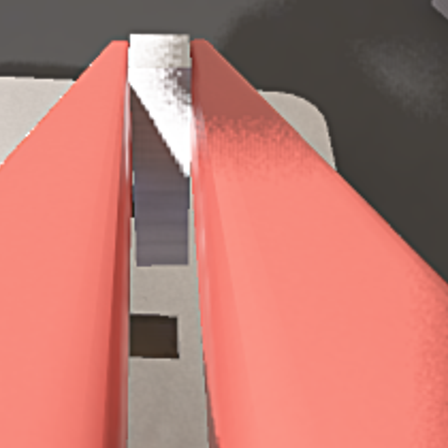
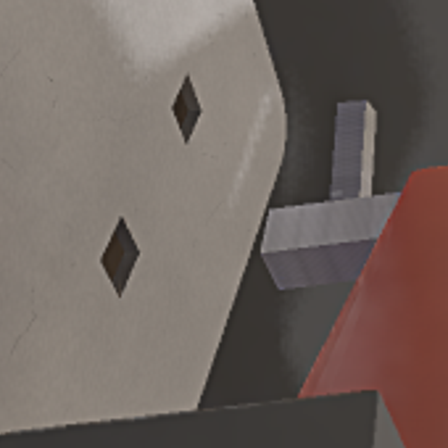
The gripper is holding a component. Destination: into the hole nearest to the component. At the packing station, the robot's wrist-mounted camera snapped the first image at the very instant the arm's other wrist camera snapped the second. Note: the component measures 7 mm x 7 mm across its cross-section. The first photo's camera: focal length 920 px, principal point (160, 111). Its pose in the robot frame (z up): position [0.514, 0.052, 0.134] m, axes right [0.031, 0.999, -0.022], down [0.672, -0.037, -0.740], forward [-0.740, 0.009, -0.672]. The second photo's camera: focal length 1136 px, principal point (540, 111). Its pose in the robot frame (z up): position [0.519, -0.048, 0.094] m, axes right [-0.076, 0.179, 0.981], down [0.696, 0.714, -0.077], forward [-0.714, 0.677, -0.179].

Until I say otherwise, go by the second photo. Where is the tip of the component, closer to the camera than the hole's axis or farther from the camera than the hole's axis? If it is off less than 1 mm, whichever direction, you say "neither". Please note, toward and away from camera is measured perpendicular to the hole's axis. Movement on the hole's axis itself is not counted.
neither

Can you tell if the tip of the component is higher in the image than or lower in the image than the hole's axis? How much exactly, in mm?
higher, 1.1 mm

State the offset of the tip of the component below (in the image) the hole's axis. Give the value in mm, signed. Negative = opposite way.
-1.1

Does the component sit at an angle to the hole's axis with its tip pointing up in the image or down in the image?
down
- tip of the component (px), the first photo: (161, 247)
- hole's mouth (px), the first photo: (153, 335)
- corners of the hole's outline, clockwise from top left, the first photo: (129, 313), (177, 315), (178, 358), (128, 356)
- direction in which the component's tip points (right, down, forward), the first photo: [0.01, 0.80, 0.59]
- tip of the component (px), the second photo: (274, 249)
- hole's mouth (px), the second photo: (121, 256)
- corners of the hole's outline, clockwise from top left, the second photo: (122, 214), (141, 252), (121, 299), (101, 260)
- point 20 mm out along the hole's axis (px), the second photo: (277, 258)
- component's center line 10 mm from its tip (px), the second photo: (352, 239)
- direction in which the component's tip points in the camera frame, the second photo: [-0.99, 0.14, 0.10]
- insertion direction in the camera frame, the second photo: [-0.99, 0.00, 0.11]
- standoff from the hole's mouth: 19.4 mm
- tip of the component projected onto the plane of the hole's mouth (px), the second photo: (124, 247)
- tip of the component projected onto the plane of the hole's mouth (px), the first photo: (151, 329)
